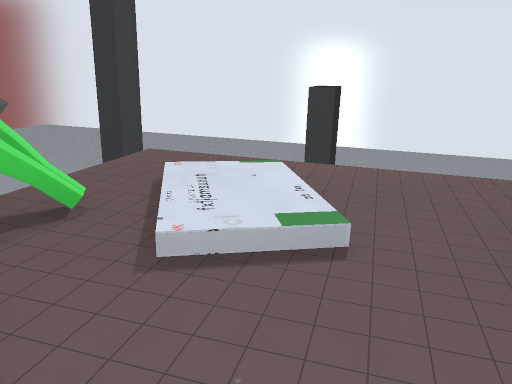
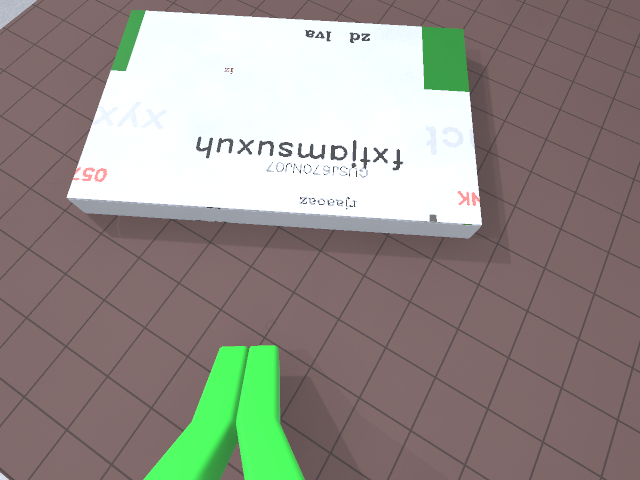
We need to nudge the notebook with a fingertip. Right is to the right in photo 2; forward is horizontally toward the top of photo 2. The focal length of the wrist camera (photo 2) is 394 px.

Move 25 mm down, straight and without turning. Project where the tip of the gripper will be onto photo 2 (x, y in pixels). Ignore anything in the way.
[260, 364]

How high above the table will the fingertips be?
-19 mm

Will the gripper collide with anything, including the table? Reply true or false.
true
